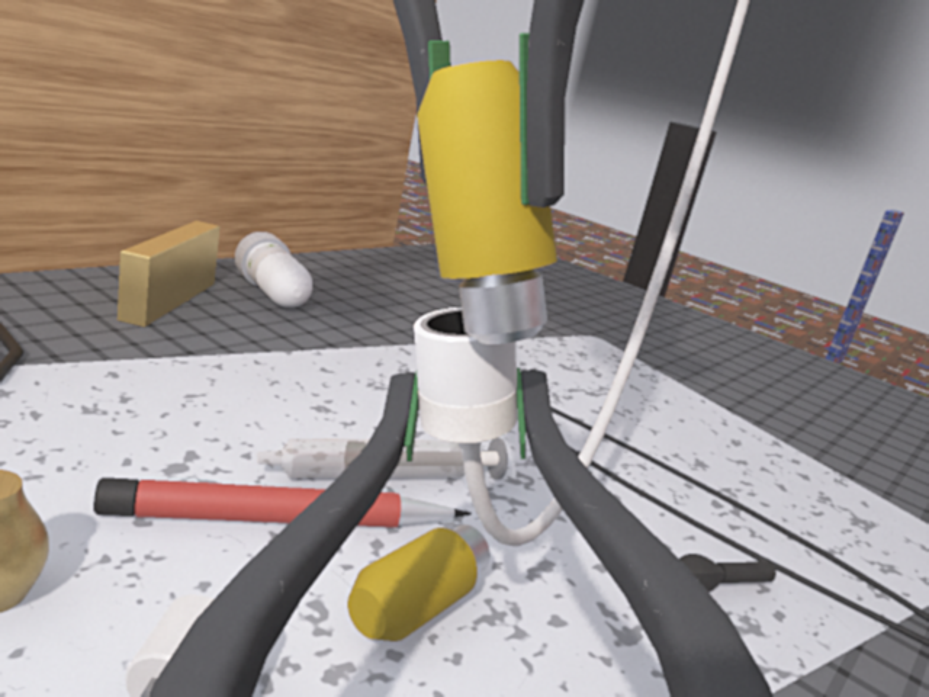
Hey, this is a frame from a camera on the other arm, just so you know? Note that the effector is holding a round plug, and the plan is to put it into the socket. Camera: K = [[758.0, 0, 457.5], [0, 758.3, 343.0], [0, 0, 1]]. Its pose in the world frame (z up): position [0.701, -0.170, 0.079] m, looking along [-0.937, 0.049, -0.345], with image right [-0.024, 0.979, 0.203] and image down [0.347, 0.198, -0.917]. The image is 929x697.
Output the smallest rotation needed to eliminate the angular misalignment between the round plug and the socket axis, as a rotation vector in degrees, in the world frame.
[-6, 9, 2]
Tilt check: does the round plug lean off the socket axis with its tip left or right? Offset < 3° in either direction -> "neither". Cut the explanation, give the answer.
right
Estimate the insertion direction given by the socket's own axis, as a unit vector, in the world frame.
[0.00, 0.24, -0.97]
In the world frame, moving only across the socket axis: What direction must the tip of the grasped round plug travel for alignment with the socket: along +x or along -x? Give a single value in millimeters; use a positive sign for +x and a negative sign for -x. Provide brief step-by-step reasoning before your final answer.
Move right ≈ -8.8 mm, along [0.00, 0.97, 0.24]
Move farther from the camera ≈ 13.8 mm, along [-1.00, 0.00, 0.00]
x: -8.8 × 0.0 + 13.8 × -1.0 = -13.8 mm
So: -13.8
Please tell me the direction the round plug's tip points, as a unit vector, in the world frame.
[0.15, 0.34, -0.93]
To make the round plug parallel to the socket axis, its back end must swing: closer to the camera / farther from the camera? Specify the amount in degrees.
closer, 9°
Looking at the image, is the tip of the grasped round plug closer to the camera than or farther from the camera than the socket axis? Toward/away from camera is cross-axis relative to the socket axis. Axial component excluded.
closer
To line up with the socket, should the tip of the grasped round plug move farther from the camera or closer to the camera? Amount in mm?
farther, 13.8 mm
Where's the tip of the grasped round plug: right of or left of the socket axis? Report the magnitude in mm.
right, 8.8 mm
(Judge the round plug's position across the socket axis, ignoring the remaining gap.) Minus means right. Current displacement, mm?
-8.8 mm
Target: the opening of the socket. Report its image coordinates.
[464, 322]
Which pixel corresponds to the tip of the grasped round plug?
[507, 337]
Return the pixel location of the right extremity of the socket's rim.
[503, 320]
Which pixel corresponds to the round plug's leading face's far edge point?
[507, 331]
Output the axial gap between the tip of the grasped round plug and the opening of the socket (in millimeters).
1.2 mm
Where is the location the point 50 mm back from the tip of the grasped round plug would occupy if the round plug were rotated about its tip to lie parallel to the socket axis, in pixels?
[502, 72]
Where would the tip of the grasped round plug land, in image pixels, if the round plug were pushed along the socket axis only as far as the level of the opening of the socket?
[507, 342]
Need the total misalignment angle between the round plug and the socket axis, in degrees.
11°
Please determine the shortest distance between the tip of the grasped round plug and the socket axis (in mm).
16.4 mm
